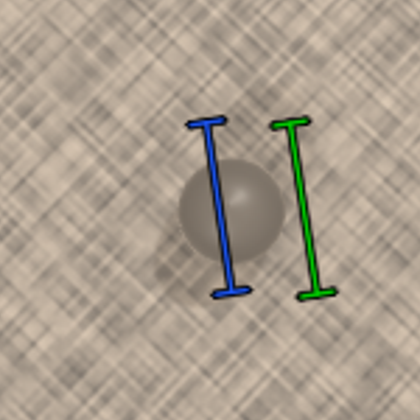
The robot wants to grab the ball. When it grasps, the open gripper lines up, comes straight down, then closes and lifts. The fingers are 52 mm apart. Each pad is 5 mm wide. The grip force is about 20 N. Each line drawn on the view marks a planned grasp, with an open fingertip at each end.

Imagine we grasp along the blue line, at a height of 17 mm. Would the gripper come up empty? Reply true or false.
false
